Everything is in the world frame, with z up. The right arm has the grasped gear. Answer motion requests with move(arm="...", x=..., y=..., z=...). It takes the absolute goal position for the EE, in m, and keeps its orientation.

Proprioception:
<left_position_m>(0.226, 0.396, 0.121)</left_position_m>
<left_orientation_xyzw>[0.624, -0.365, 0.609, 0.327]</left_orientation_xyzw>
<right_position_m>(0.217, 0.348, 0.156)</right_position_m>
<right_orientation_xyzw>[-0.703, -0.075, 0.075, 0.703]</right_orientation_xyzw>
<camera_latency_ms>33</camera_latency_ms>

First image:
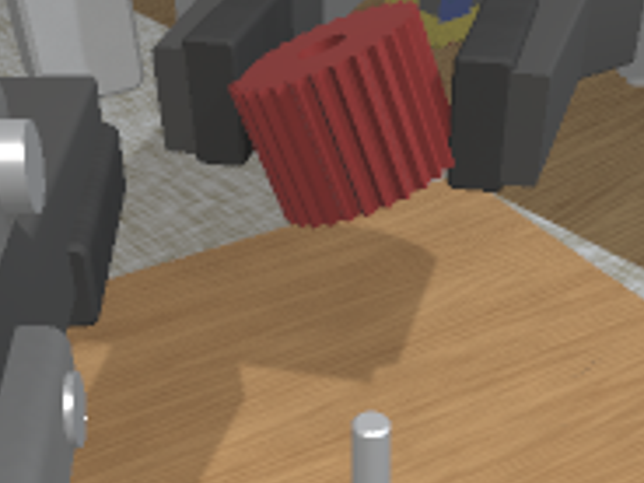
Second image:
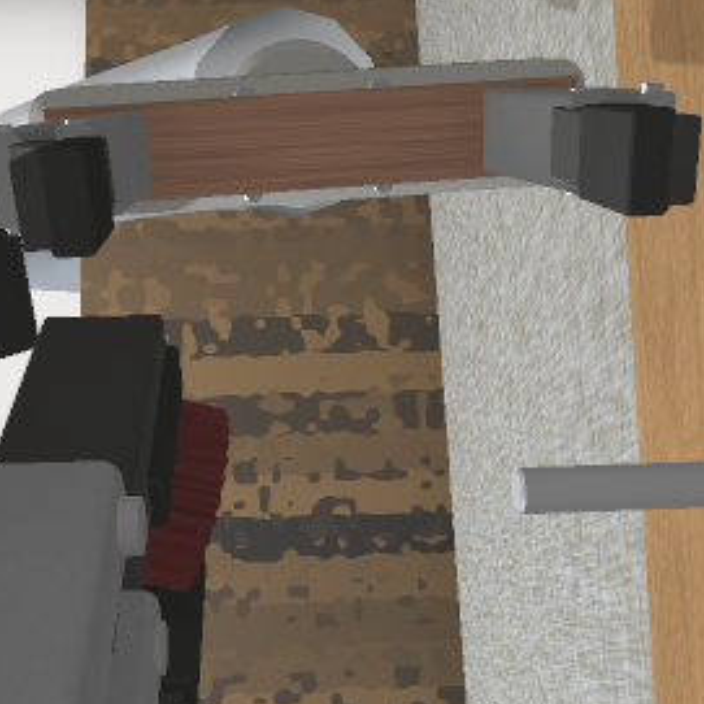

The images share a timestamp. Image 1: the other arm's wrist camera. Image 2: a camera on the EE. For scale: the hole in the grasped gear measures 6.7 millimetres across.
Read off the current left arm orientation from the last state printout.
[0.624, -0.365, 0.609, 0.327]
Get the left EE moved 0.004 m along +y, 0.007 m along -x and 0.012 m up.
move(arm="left", x=0.219, y=0.400, z=0.133)
